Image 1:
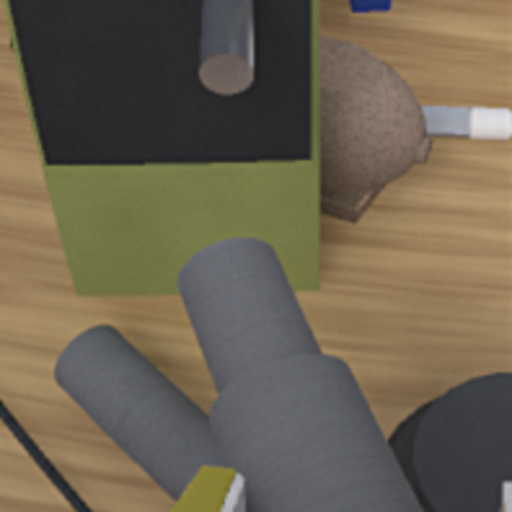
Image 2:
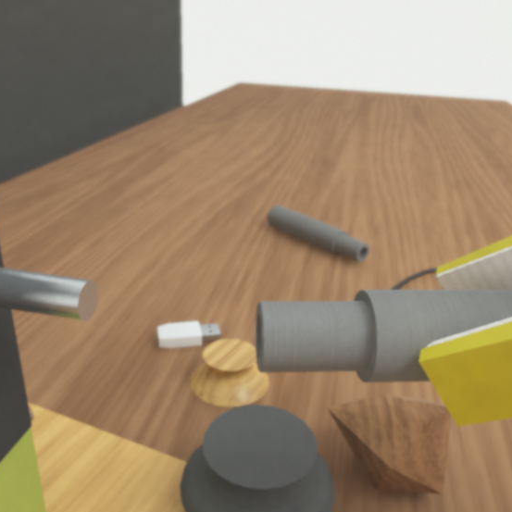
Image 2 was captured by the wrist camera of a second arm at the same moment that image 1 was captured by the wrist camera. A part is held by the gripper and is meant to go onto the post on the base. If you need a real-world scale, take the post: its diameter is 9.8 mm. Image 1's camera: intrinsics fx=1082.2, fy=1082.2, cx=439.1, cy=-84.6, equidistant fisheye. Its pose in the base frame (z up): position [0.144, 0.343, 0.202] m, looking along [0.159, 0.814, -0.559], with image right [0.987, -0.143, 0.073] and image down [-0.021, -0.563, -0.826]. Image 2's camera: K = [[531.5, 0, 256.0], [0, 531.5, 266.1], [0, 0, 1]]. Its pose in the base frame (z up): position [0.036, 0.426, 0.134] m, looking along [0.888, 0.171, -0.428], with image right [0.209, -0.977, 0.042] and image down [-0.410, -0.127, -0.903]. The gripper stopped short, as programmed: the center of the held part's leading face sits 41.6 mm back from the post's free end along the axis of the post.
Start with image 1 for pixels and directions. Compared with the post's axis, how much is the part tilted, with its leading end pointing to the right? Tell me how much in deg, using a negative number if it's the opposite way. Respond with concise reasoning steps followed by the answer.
Leading end at x=227, y=270
30 mm back along its center line: x=296, y=432
If it were straight, that would be at x=231, y=443
The difference has a component of 65.5 px to the right
At about 7.38 px/mm, that's 65.5 / 7.38 = 8.9 mm
Its tail end leans asin(8.9 / 30) = 17° that way, so its leading end points to the left
=> -17
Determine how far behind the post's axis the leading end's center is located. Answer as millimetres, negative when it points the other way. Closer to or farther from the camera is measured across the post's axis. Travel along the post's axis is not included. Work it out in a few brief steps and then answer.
Image 1: leading end at x=227, y=270, post at x=226, y=74
Image 2: leading end at x=258, y=336, post at x=88, y=300
Let g be the gap along the axis, d the offset away from image 1's camera, and s the offset to the right in image 1
s ≈ 0.0 mm
In image 1 it looks 30.2 mm out along the axis: 0.68 g + 0.74 d = 30.2
In image 2 it looks 2.4 mm across the axis (down is positive): 0.88 d - 0.48 s = 2.4
Solving: g = 41.4 mm, d = 2.7 mm
=> +2.7
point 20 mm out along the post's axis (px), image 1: x=226, y=156
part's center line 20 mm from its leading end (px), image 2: x=344, y=335
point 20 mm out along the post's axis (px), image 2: x=168, y=312
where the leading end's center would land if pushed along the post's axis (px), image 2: x=89, y=310
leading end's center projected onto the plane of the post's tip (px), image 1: x=226, y=85
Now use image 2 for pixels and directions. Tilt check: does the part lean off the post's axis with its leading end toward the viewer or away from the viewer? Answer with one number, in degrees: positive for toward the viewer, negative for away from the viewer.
+15
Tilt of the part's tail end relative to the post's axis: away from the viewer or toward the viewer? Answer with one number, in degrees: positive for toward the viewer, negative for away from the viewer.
-15
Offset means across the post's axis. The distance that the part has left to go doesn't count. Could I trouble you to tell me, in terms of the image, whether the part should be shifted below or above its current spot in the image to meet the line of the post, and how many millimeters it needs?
Above, 2.4 mm
